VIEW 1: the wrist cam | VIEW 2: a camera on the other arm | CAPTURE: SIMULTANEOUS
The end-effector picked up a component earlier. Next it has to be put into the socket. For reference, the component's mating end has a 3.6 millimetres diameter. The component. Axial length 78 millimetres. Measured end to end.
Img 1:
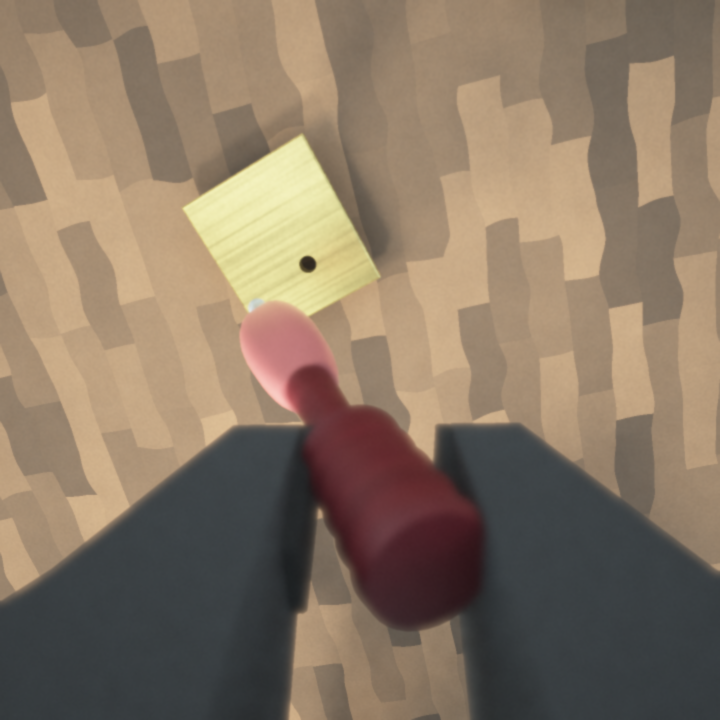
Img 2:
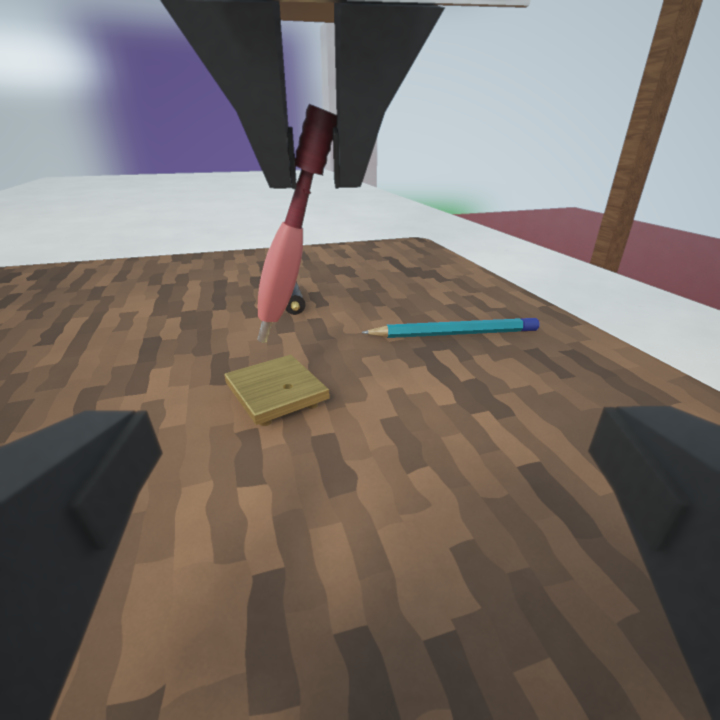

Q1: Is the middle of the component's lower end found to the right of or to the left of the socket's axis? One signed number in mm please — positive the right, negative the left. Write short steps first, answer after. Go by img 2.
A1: Tip at (262, 340), socket at (287, 386)
Gap along the axis ≈ 23.9 mm
Pushed straight in, it lands at (269, 393)
Its miss has a component of 19.6 px to the left
Scale that way ≈ 2.5 px/mm
Offset = 19.6 / 2.5 = 7.8 mm
=> -7.8

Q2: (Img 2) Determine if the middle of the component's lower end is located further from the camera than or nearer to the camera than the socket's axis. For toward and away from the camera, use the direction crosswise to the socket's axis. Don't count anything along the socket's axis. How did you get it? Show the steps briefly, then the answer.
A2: Tip at (262, 340), socket at (287, 386)
Gap along the axis ≈ 23.9 mm
Pushed straight in, it lands at (269, 393)
Its miss has a component of 4.9 px nearer to the camera
Scale that way ≈ 1.33 px/mm
Offset = 4.9 / 1.33 = 3.7 mm
=> nearer

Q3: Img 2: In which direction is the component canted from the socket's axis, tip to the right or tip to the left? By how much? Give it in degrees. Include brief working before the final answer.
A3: Tip at (262, 340)
50 mm back along its center line: (297, 207)
If it were straight, that would be at (243, 198)
The difference has a component of 52.8 px to the right
At about 3.21 px/mm, that's 52.8 / 3.21 = 16.4 mm
Its back end leans asin(16.4 / 50) = 19° that way, so its tip points to the left
=> left, 19°
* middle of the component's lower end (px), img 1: (257, 307)
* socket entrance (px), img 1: (307, 264)
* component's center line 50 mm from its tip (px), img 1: (322, 406)
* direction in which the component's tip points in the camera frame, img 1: [-0.31, -0.31, 0.90]
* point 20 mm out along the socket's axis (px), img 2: (283, 343)
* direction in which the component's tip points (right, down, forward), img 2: [-0.33, 0.83, 0.45]
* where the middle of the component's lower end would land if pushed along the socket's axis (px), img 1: (277, 284)

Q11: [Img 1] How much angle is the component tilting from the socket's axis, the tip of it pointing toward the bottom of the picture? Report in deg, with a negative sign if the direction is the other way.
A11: -1
